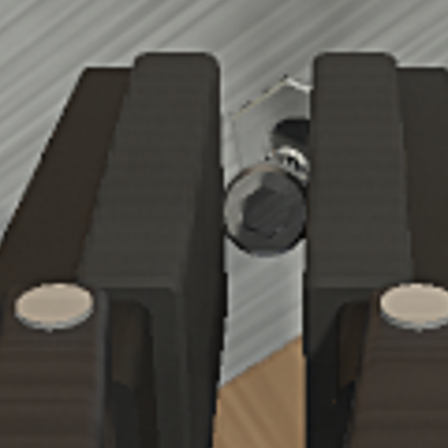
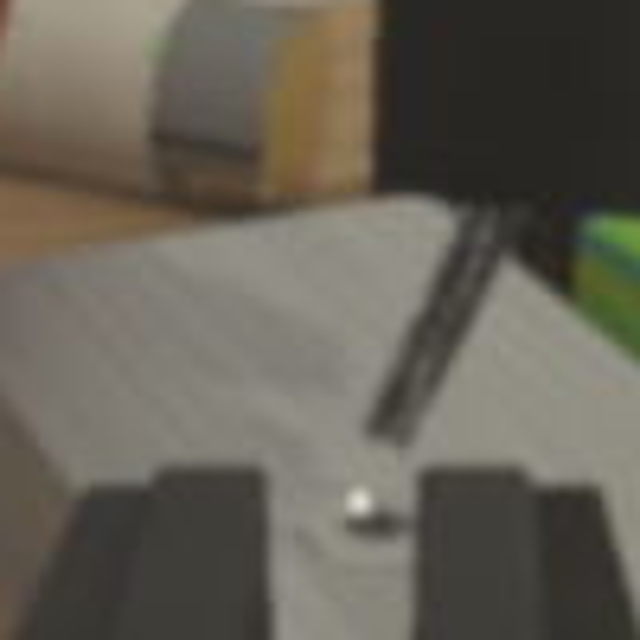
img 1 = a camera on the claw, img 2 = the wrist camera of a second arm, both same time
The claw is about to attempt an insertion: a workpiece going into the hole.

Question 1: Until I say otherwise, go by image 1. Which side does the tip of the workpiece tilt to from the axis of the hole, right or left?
right
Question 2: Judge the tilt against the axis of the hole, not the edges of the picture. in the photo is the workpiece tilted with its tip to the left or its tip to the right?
right
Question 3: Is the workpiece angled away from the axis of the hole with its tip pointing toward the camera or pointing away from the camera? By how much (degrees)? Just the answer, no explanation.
away, 21°
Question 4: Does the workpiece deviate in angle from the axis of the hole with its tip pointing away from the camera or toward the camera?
away
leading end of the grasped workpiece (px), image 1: (285, 171)
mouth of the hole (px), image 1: (296, 144)
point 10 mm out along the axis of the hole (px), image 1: (293, 186)
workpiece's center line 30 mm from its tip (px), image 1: (269, 203)
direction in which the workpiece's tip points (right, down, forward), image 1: [0.01, -0.13, 0.99]
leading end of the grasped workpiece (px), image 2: (383, 437)
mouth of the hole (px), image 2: (375, 517)
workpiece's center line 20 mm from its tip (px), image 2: (483, 235)
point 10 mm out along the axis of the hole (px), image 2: (379, 412)
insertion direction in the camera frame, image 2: [-0.05, 0.81, 0.58]
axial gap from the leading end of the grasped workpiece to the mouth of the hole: 7.2 mm
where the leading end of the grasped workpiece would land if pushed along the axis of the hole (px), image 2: (380, 512)
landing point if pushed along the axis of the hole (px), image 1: (287, 141)
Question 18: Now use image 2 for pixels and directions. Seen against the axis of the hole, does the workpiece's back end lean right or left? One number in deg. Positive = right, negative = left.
+21
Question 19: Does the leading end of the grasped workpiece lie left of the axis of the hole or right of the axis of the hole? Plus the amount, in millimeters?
right, 0.4 mm
